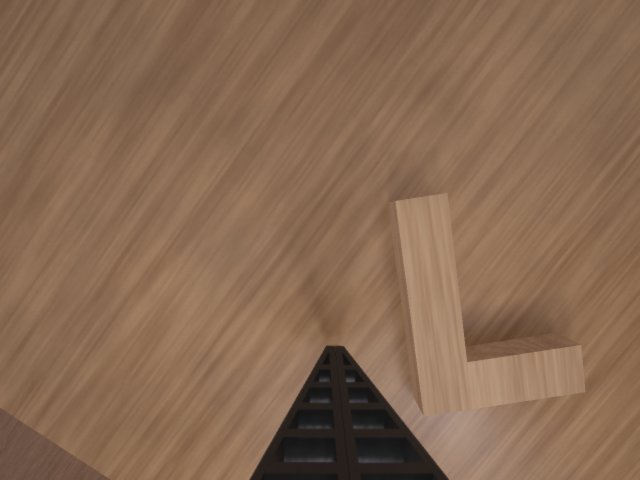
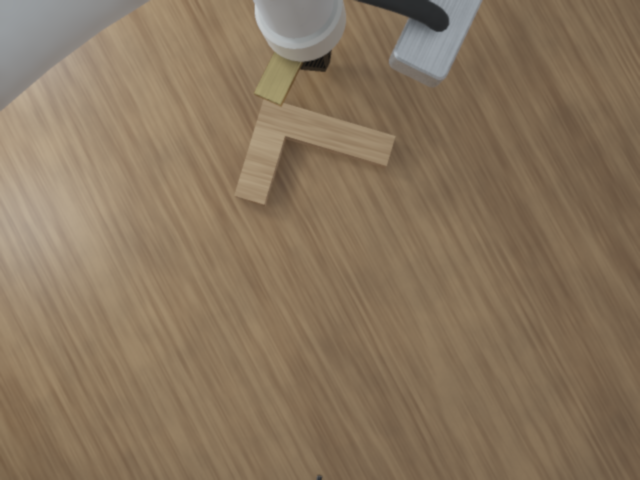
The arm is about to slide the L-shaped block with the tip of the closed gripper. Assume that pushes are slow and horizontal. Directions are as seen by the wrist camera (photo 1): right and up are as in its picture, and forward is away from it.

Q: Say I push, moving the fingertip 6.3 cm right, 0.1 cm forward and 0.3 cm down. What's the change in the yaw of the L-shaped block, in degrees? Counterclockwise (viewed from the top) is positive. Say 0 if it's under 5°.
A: 16

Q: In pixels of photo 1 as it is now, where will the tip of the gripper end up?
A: (444, 359)

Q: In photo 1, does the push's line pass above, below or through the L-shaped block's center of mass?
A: Below it

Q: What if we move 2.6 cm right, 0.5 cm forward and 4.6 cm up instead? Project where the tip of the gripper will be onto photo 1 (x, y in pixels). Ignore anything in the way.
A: (379, 273)
